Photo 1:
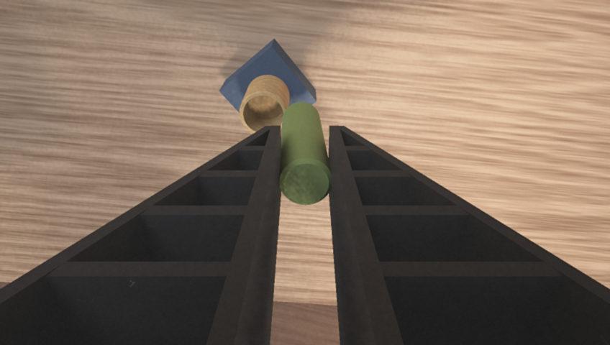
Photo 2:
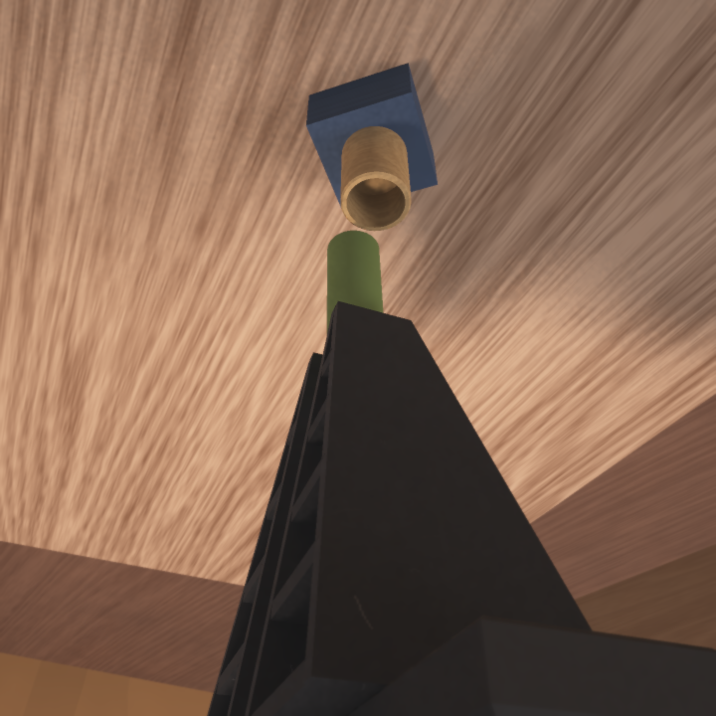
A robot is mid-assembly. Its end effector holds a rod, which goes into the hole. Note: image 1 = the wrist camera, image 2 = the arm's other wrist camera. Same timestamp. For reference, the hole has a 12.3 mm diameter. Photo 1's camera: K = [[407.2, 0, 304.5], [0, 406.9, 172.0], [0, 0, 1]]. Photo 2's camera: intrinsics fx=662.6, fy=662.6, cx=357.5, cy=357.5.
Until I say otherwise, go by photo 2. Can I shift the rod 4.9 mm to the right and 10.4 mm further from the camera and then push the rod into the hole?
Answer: Not yet. That move goes the wrong way. Tilt the rod's tail end 3 degrees nearer to the camera, pivoting on its leading end. Move the rod 4.9 mm to the right and 10.4 mm nearer to the camera. Then slide it straight in.

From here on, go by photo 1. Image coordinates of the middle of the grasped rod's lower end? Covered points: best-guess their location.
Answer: [301, 119]

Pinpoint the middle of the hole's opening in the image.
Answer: [263, 114]

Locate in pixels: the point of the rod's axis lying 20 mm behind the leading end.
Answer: [303, 144]

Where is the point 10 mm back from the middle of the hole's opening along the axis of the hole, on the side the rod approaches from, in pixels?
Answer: [260, 127]

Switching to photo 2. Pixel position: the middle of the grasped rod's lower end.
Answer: [353, 247]

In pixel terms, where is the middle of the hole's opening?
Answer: [375, 203]

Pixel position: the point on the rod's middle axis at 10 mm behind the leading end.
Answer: [354, 279]

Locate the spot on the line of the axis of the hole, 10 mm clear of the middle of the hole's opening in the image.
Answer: [376, 233]

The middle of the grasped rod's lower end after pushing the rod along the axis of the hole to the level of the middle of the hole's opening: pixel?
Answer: [353, 243]

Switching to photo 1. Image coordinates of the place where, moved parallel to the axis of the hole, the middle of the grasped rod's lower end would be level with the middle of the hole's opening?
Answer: [301, 117]
